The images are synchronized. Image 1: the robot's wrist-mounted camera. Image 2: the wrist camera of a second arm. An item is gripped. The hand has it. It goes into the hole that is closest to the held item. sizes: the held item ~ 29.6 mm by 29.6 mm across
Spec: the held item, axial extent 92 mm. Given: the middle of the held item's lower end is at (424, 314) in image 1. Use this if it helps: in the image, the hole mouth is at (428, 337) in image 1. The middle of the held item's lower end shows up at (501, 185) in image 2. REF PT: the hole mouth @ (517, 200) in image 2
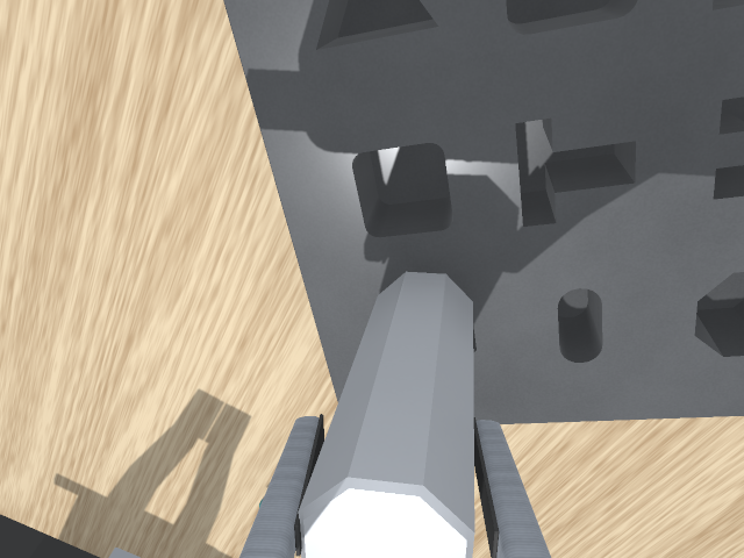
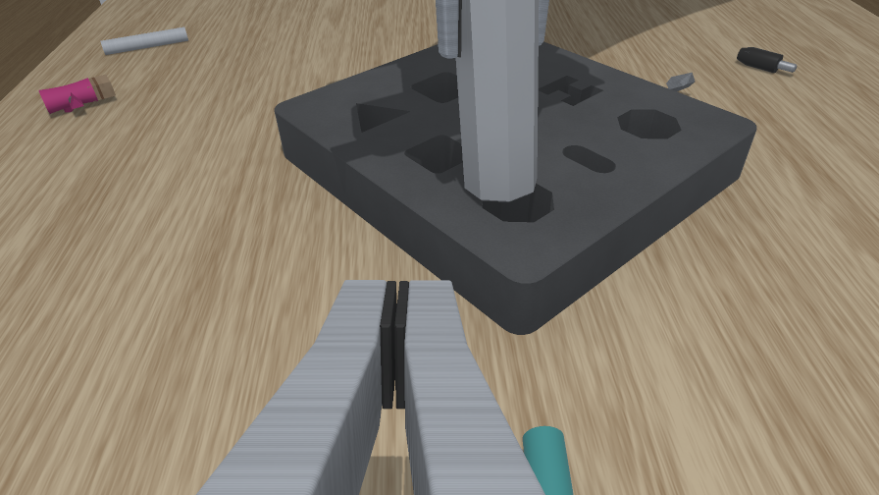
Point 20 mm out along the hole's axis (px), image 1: (423, 376)
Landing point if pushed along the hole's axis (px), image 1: (425, 311)
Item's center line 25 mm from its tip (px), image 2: (499, 132)
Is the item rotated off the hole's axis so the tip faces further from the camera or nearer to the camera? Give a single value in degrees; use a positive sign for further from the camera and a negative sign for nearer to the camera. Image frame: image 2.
-5
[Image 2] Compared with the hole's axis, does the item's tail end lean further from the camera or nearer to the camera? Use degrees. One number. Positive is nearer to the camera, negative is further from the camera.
-5
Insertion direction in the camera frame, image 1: [0.15, -0.49, 0.86]
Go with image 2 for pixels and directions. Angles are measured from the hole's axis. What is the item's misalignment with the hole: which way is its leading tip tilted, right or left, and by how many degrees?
Right, 4 degrees
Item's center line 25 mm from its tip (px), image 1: (417, 354)
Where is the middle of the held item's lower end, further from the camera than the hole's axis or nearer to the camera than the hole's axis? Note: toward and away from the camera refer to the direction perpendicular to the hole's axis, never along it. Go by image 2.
Further
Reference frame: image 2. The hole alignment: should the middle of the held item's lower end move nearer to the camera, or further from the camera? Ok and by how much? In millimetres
Nearer, 7 mm
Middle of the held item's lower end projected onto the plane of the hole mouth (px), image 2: (500, 189)
